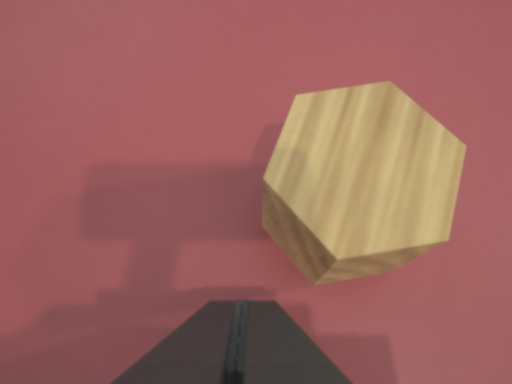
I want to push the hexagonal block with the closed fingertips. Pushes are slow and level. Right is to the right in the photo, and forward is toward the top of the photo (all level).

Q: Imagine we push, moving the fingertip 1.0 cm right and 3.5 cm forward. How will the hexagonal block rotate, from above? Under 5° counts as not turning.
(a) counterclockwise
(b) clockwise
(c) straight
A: b
